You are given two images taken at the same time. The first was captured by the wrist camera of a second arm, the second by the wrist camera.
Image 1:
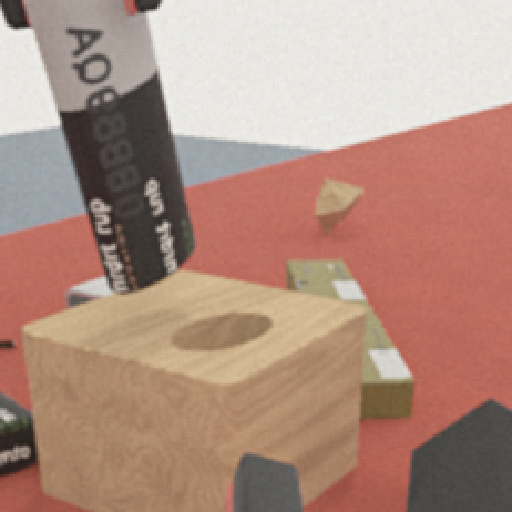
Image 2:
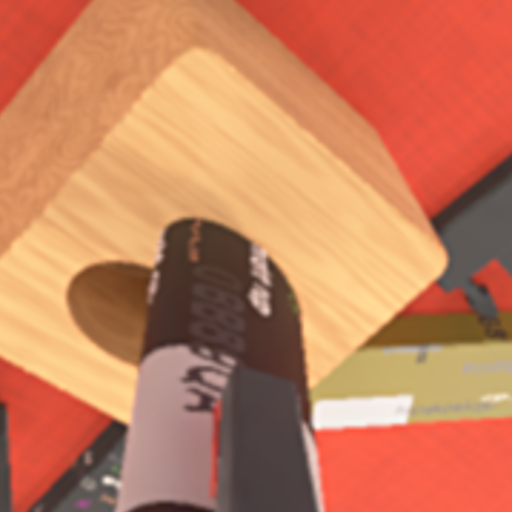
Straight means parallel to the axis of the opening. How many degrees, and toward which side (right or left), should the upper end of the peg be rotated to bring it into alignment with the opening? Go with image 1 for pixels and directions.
10° to the right
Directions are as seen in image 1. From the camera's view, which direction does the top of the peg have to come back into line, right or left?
Right
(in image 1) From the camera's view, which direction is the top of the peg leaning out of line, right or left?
Left
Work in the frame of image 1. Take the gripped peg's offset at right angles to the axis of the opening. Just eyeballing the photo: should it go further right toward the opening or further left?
It should go further right.
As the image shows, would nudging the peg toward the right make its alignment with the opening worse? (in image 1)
No
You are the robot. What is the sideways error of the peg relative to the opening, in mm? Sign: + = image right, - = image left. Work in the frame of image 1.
-19 mm
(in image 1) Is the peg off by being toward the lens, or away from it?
Away from the lens, 13 mm.
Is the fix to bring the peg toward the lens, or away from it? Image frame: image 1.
Toward the lens, 13 mm.
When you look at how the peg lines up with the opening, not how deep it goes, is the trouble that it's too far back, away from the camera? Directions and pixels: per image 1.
Yes
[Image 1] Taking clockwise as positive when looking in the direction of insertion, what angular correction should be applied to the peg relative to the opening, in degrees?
-2°
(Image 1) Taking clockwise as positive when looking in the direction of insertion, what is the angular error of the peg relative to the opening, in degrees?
2°
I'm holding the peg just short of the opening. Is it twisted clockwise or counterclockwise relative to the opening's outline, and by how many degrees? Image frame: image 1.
Clockwise, 2 degrees.
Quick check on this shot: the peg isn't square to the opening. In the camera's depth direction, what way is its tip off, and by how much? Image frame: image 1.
Away from the camera, 12°
